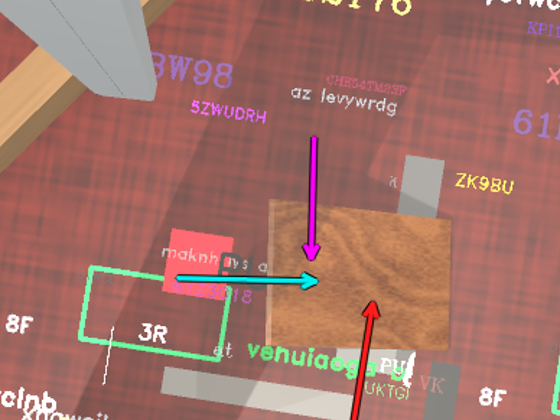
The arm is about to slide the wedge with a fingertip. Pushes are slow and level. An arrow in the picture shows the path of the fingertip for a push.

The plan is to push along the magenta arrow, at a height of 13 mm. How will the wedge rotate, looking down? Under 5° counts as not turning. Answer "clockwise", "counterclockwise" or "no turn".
counterclockwise
